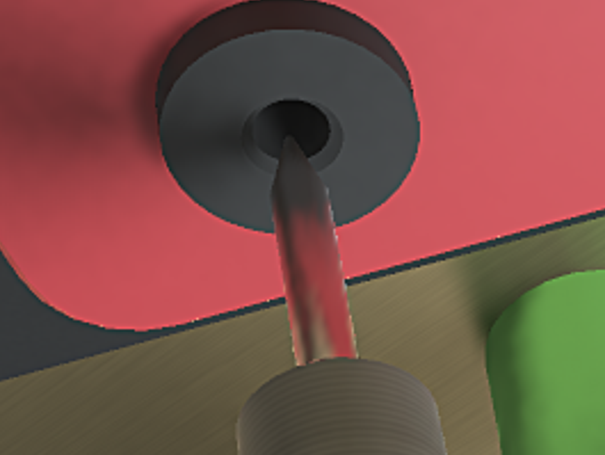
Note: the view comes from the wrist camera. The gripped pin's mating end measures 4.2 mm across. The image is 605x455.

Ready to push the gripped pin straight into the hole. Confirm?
Yes. It's lined up and straight, so push it straight in.
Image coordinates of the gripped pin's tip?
[289, 138]
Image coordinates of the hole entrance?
[292, 138]
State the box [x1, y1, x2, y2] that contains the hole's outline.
[253, 106, 331, 168]
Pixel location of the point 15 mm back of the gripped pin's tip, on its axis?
[313, 282]
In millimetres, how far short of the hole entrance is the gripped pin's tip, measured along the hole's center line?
0.2 mm
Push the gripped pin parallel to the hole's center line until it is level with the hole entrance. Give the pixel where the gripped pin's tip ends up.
[289, 137]
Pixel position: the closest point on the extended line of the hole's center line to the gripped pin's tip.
[293, 139]
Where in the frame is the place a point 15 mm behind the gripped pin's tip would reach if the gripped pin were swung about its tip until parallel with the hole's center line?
[313, 282]
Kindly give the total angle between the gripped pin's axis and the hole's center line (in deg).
0
